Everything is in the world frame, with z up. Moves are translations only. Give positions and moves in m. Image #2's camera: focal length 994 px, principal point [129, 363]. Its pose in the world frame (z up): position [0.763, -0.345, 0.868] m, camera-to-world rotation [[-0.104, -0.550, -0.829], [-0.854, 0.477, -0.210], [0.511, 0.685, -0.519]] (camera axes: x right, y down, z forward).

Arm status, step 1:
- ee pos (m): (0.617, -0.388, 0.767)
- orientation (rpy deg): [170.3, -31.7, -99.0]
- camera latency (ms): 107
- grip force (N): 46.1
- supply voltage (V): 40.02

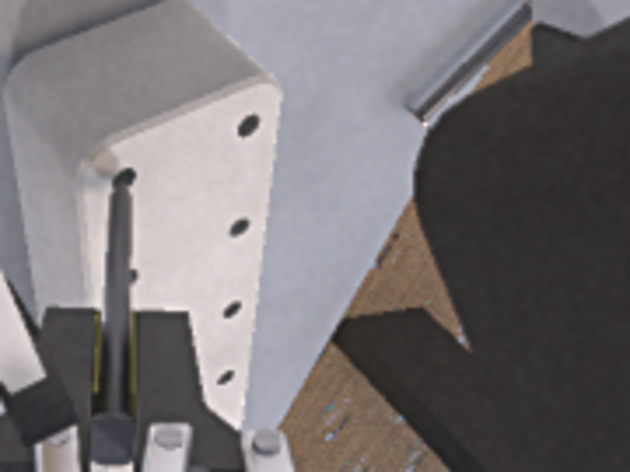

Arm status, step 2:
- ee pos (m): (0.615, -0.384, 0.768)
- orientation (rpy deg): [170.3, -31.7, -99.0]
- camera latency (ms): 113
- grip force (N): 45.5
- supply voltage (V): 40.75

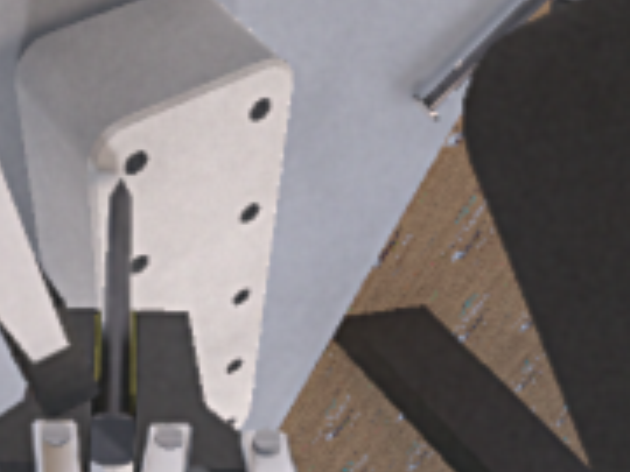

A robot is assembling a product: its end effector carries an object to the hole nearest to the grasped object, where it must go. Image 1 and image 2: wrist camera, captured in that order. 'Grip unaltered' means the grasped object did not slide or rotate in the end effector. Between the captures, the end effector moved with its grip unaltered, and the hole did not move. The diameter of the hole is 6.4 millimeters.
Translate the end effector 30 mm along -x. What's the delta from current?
(-0.030, 0.000, 0.000)
